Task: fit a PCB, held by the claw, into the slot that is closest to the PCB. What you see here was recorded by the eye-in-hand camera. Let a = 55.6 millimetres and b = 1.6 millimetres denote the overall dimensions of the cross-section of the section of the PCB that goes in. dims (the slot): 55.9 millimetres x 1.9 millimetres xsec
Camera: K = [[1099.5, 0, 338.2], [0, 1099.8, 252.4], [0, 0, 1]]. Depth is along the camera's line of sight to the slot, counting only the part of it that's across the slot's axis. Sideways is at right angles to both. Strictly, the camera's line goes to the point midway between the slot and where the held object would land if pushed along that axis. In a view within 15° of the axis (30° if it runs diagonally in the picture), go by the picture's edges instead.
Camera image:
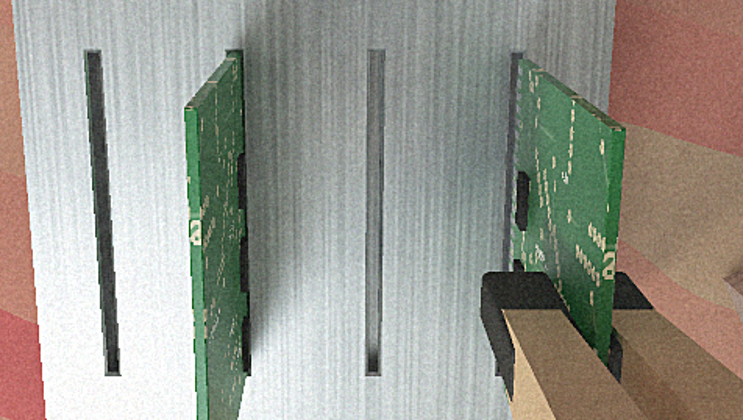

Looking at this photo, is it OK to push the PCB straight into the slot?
Yes. It's lined up and straight, so guide it straight in.
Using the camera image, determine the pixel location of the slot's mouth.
(510, 219)
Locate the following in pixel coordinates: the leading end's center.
(515, 231)
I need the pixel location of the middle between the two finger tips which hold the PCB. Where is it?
(553, 296)
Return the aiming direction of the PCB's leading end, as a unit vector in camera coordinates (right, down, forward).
[0.00, -0.29, 0.96]
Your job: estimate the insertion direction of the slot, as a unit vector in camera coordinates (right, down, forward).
[0.00, -0.29, 0.96]
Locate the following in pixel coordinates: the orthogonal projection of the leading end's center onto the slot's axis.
(516, 230)
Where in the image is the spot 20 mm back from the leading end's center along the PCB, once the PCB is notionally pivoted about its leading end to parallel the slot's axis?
(536, 267)
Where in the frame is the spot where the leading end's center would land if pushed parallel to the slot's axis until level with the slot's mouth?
(509, 220)
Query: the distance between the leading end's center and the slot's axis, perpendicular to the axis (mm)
0 mm
